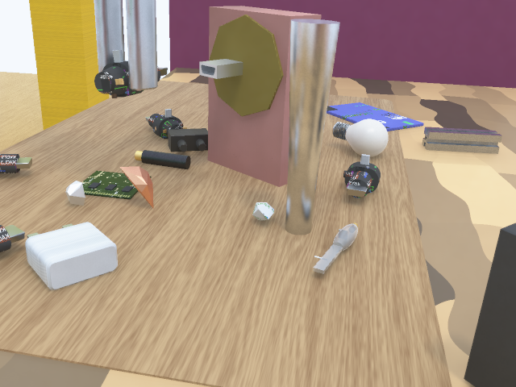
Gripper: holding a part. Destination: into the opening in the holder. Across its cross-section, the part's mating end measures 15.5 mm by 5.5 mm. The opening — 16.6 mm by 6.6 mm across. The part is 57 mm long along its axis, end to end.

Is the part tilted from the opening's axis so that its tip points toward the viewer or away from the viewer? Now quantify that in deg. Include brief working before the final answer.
If it were straight, the part would be seen about 53° from end-on
It's seen about 42° from end-on
Its tail end leans 53 - 42 = 11° toward the viewer, so its tip points away from the viewer
So: Away, 11°
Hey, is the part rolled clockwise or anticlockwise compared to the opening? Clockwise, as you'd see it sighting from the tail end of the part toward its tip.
Anticlockwise
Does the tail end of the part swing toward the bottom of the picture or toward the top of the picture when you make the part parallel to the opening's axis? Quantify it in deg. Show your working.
Tip at [160, 71]
50 mm back along its center line: [110, 81]
If it were straight, that would be at [101, 78]
The difference has a component of 3.9 px toward the bottom of the picture
At about 1.53 px/mm, that's 3.9 / 1.53 = 2.5 mm
Its tail end leans asin(2.5 / 50) = 3° that way, so its tip points toward the top of the picture
So: Up, 3°
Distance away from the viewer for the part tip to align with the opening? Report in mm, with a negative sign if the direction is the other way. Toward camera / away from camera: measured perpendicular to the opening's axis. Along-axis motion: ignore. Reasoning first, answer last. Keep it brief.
Tip at [160, 71], opening at [208, 70]
Gap along the axis ≈ 47.5 mm
Pushed straight in, it lands at [207, 65]
Its miss has a component of 0.3 px toward the viewer
Scale that way ≈ 0.84 px/mm
Offset = 0.3 / 0.84 = 0.4 mm
So: 0.4
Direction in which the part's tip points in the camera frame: [0.52, -0.31, 0.79]
